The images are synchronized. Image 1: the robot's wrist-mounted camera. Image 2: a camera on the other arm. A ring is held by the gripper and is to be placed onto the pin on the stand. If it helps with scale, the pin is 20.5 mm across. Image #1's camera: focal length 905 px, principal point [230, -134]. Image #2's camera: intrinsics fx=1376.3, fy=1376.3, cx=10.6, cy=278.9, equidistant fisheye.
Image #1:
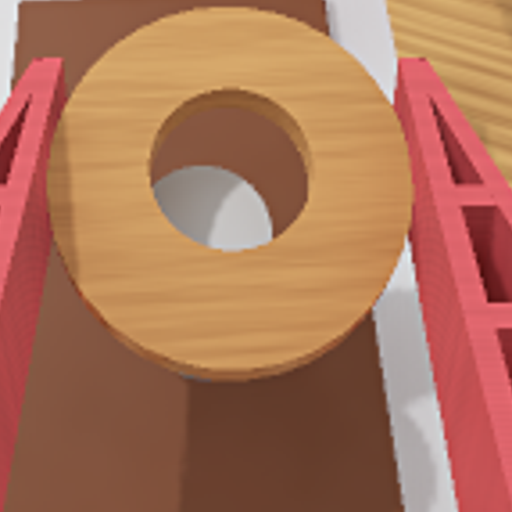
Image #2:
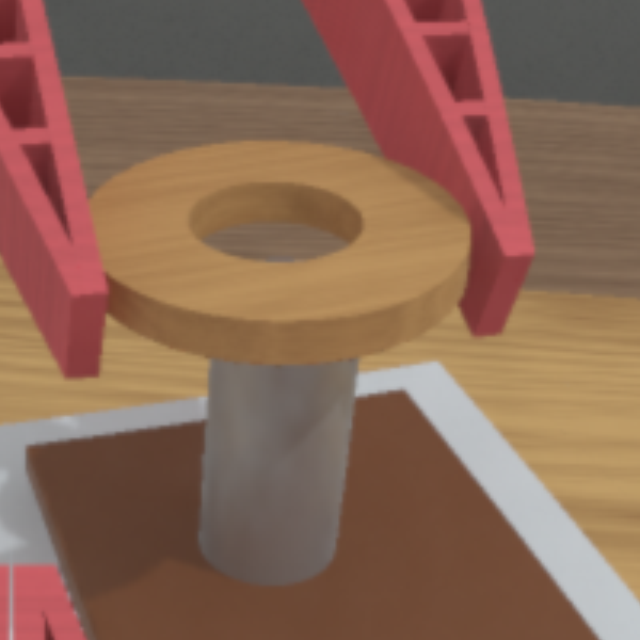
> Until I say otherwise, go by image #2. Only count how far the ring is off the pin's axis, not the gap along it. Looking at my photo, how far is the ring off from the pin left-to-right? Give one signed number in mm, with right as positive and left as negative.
-2.3 mm
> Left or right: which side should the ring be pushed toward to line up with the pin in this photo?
right
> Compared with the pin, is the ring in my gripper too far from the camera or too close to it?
It's too close to the camera.
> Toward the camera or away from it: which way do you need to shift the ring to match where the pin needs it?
Away
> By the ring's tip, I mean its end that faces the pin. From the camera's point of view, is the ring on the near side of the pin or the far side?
The near side.
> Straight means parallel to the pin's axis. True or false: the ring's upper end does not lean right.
true
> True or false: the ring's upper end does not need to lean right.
false
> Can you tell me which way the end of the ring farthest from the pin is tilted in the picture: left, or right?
Left
